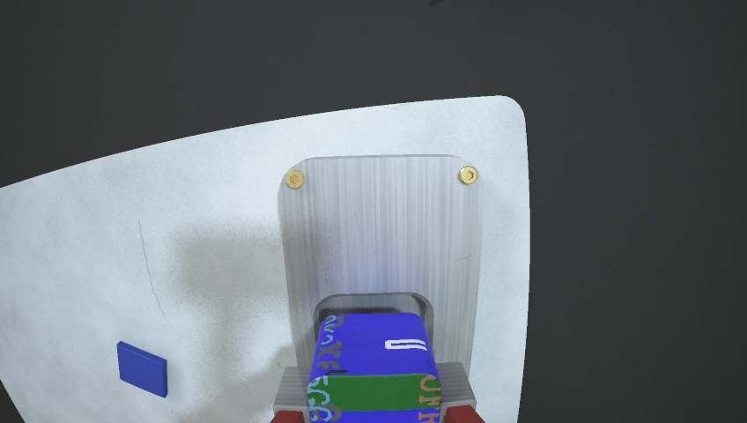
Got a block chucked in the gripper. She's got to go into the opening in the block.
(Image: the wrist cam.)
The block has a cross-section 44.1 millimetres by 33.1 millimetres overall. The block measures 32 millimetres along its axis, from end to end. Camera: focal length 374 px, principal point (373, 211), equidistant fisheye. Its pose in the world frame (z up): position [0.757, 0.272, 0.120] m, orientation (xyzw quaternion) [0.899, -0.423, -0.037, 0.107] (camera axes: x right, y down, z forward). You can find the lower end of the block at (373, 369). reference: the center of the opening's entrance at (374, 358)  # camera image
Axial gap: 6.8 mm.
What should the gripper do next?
It's lined up and straight, so push it straight in.
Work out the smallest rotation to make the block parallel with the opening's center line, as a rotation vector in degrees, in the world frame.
[0, 0, 0]
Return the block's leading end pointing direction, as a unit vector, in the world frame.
[0.00, -0.01, -1.00]
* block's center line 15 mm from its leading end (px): (374, 398)
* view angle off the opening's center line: 35°
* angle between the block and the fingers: 0°
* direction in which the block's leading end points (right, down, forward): [-0.02, -0.22, 0.97]
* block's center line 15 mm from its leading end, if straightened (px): (374, 398)
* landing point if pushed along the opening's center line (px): (373, 357)
